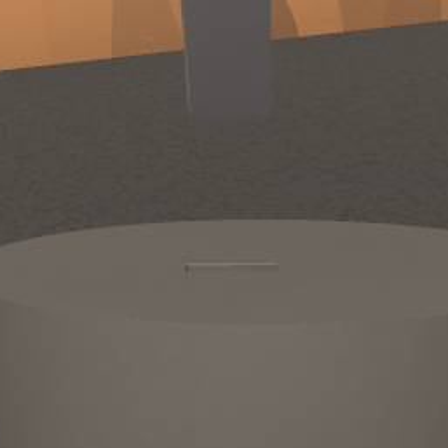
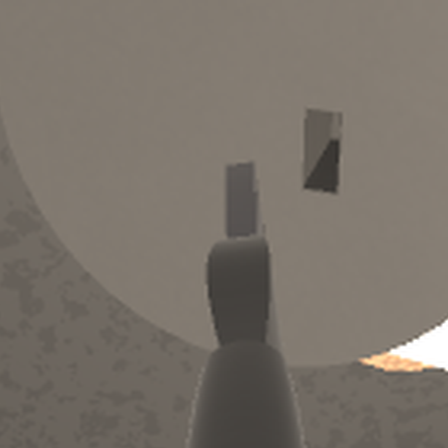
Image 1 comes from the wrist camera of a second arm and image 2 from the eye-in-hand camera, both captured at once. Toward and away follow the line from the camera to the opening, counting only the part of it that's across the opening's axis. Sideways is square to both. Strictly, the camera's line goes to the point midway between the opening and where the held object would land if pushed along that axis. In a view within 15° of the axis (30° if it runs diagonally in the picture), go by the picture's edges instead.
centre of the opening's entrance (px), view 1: (231, 267)
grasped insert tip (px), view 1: (229, 114)
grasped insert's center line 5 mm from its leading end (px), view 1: (226, 27)
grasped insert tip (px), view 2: (245, 197)
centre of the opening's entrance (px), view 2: (320, 152)
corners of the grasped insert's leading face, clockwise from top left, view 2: (226, 163), (254, 159), (264, 231), (237, 234)
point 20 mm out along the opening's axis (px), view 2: (247, 277)
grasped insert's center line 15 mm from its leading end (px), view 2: (248, 308)
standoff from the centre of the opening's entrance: 9.2 mm
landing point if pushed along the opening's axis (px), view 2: (279, 145)
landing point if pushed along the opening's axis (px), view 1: (232, 259)
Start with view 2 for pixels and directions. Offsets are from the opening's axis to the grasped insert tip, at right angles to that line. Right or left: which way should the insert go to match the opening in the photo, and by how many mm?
Right, 2.8 mm
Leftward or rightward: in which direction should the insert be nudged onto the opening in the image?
Rightward
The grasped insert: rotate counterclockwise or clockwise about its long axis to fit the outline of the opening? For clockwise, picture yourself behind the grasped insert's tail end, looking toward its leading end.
clockwise
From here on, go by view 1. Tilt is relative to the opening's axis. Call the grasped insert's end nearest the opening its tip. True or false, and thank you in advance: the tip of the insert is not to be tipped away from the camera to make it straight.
True
